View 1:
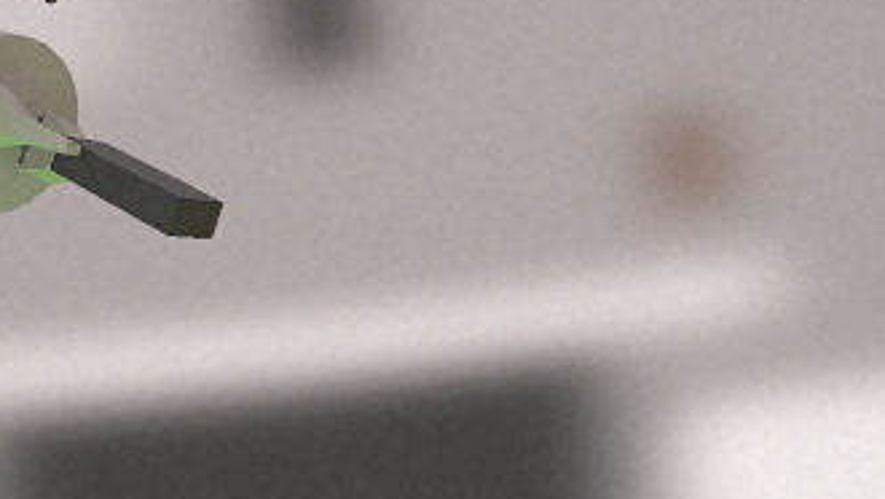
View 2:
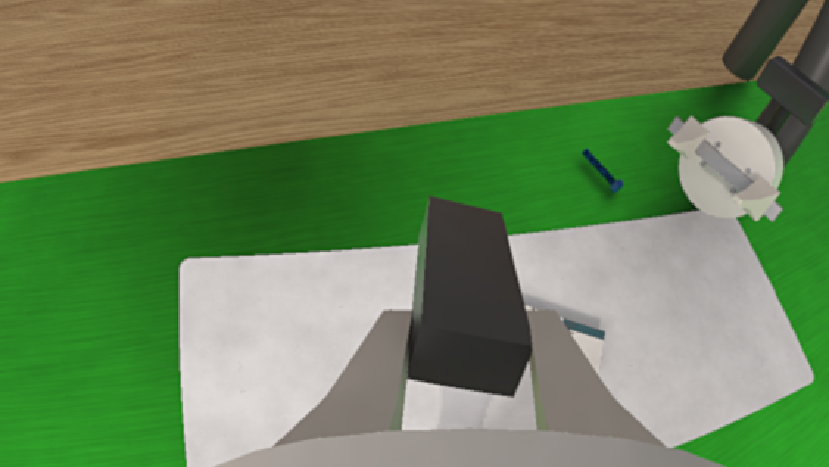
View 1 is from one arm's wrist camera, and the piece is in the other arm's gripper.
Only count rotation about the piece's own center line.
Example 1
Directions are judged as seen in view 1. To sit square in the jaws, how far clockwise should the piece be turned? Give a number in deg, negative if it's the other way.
15

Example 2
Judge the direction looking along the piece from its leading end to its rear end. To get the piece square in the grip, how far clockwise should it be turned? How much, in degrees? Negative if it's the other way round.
15

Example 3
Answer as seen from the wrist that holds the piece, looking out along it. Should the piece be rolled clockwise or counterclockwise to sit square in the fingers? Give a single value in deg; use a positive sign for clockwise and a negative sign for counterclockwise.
-15

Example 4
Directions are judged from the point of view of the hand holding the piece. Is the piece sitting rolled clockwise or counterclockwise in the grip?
Clockwise
